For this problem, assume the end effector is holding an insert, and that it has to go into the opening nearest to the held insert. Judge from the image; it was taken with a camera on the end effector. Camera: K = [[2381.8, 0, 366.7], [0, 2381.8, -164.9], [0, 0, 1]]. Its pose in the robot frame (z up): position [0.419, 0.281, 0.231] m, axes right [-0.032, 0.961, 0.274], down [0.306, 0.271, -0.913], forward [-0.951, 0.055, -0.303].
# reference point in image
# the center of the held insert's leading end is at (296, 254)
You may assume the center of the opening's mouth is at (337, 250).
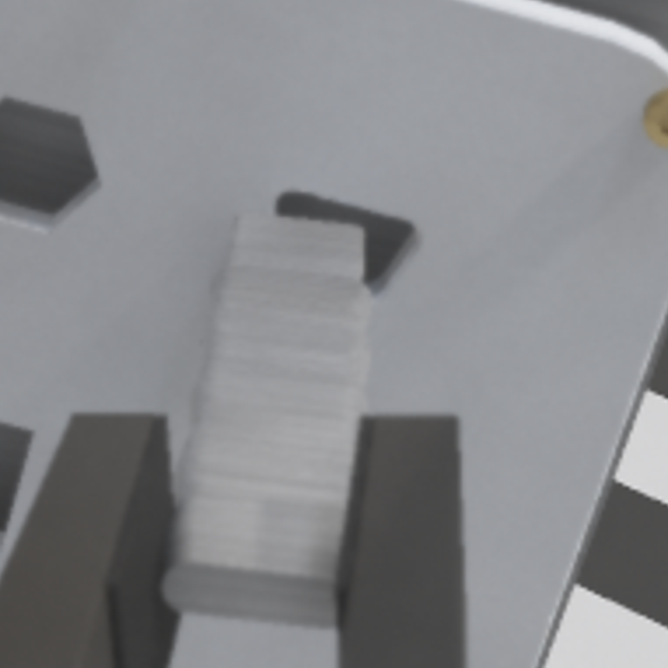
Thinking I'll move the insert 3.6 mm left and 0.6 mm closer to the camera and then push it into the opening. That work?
Not yet. That move goes the wrong way. Tilt the insert's tail end 3 degrees farther from the camera, pivoting on its tip. Roll it 9 degrees clockwise, as seen from its tail end. Shift the insert 3.6 mm right and 0.6 mm closer to the camera. Then push it straight in.

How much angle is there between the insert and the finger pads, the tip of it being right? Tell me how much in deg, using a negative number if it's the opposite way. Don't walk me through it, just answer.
-4

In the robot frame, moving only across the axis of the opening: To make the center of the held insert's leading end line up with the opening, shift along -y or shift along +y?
+y

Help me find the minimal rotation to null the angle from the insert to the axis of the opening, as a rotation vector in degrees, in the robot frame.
[0, 3, 0]

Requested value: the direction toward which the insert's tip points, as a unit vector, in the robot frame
[-1.00, 0.00, -0.06]

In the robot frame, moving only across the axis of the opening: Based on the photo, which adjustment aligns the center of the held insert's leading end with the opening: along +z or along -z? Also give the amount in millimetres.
1.2 mm +z
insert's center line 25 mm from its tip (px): (281, 388)
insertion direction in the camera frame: [0.03, -0.31, 0.95]
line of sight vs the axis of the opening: 28 degrees
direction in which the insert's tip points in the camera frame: [0.02, -0.25, 0.97]
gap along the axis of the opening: 0.6 mm
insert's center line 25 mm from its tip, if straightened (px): (276, 404)
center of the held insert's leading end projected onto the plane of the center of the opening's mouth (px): (296, 251)
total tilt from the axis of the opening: 3 degrees
